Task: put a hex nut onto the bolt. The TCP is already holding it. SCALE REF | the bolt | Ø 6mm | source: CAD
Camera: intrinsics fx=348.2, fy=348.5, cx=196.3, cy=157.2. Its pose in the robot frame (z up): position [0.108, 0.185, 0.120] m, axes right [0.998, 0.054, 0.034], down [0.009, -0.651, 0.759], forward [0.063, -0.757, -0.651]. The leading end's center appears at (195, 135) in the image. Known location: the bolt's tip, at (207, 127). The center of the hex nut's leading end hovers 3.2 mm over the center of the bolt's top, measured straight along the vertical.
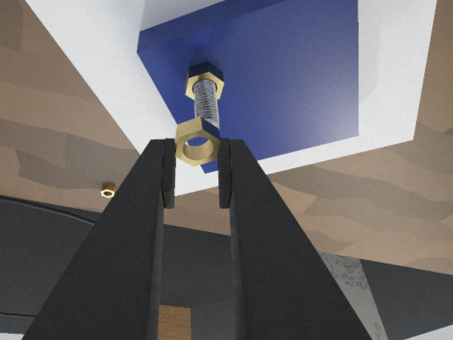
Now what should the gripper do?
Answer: Swing the hex nut's tail end 4° left and 7° away from the camera, pivoting on its leading end. Shift the hex nut 3 mm right and 1 mm away from the camera. Then slide it straight on.
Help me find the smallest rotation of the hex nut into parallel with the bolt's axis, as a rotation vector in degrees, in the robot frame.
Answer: [8, -3, 0]
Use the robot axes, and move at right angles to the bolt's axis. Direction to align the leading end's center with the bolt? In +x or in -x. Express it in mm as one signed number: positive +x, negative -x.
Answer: 3
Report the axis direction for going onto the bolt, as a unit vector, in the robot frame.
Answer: [0.00, 0.00, -1.00]
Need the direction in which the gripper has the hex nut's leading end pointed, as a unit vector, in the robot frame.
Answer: [-0.06, -0.14, -0.99]
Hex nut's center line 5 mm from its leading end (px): (197, 148)
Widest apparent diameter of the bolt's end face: 24 px
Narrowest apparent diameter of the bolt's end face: 17 px
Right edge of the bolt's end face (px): (219, 126)
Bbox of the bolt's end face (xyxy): [195, 118, 219, 136]
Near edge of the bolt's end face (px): (207, 118)
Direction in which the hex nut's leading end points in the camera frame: [-0.10, -0.66, 0.74]
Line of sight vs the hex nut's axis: 38°
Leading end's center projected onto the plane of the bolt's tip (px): (195, 125)
